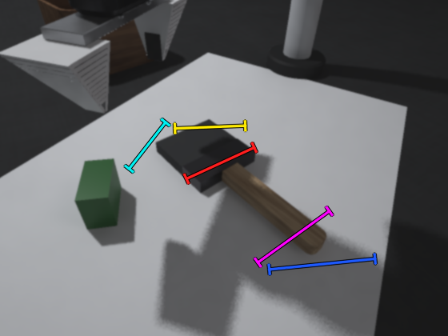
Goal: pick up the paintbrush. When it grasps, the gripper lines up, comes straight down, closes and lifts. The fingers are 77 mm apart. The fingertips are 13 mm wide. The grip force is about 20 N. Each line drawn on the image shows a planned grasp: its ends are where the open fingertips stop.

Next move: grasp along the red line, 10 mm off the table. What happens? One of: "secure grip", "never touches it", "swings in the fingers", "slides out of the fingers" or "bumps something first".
secure grip
